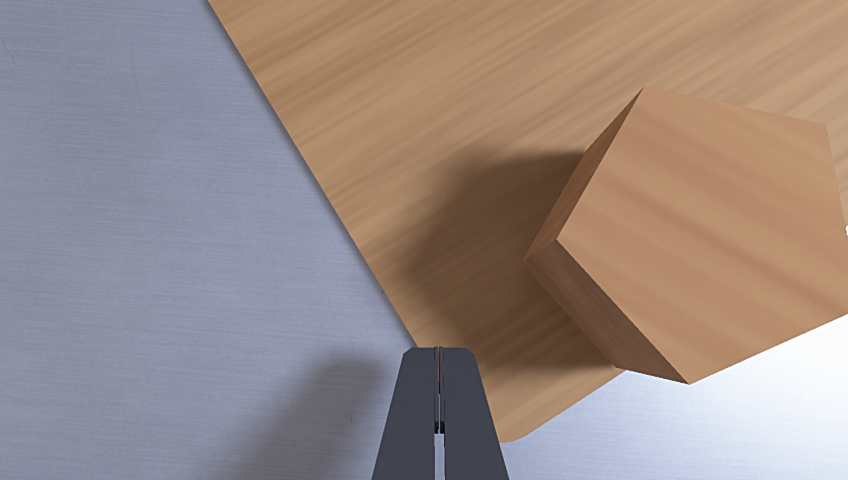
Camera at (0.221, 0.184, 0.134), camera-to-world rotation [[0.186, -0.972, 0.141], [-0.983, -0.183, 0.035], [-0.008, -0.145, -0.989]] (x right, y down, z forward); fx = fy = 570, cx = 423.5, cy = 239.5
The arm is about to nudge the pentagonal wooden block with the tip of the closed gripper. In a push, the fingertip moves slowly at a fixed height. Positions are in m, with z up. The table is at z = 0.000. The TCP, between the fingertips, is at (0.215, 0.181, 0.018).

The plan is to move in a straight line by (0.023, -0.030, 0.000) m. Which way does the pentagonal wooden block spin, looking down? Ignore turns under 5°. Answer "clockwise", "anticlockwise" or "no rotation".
no rotation

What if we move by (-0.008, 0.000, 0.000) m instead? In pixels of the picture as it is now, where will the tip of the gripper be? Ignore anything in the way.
(431, 393)
